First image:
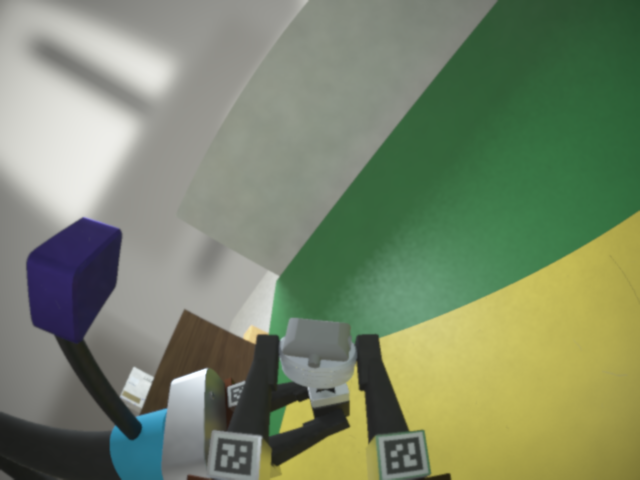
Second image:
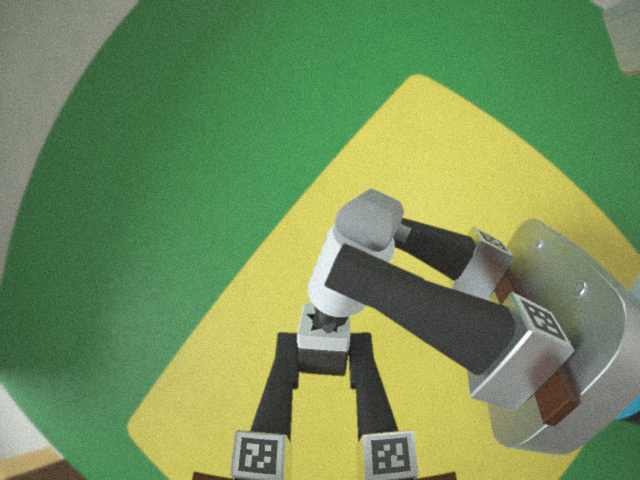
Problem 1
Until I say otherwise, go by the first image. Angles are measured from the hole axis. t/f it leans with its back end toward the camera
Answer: true
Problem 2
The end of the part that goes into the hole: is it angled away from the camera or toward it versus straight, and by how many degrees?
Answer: Away from the camera, 17°
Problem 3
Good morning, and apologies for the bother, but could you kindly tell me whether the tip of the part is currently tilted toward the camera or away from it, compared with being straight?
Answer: Away
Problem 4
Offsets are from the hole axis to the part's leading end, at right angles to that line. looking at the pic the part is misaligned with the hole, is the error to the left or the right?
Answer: to the left
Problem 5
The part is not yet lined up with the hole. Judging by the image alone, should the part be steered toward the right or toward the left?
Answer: Toward the right
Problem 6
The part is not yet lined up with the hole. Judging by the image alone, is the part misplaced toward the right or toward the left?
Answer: Toward the left
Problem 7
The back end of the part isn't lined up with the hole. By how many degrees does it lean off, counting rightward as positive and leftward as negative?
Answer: +3°
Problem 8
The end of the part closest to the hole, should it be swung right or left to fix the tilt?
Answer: It should be swung right.
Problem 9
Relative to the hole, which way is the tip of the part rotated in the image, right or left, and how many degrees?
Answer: Left, 3 degrees
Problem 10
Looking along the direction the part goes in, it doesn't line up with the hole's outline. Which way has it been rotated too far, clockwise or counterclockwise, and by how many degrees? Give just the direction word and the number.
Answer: clockwise 18
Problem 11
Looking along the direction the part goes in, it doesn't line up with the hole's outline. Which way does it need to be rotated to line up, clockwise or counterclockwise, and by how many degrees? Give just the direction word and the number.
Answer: counterclockwise 18
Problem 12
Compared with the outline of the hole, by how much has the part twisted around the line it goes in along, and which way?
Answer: Clockwise, 18°.
